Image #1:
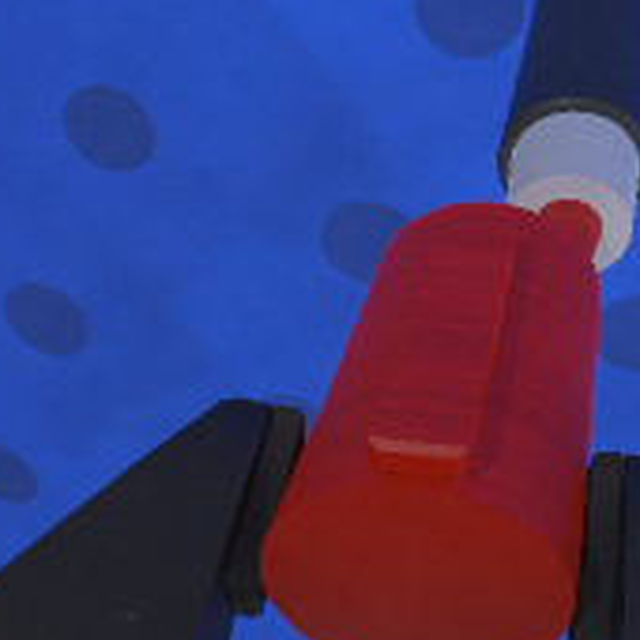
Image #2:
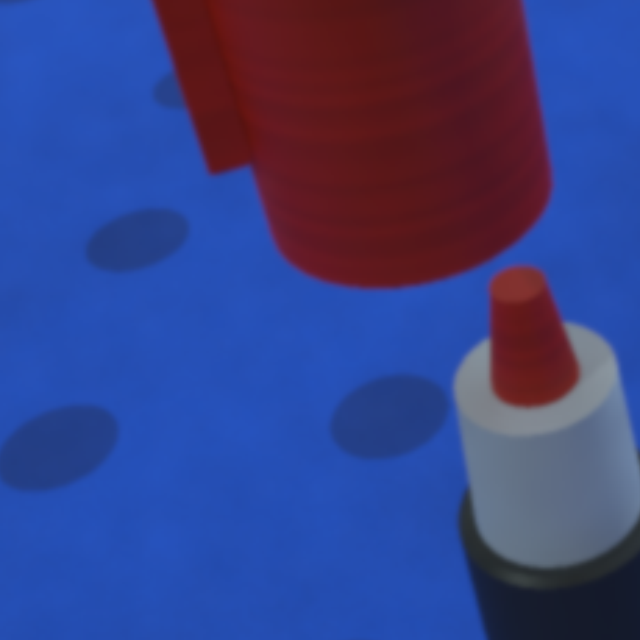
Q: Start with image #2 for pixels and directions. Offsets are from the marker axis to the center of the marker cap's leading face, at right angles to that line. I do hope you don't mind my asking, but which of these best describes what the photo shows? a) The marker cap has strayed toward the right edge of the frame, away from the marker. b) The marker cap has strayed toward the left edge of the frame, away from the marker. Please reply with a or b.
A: b
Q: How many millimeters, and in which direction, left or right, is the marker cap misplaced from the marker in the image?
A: 5.5 mm, left
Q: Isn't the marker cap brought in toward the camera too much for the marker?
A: Yes
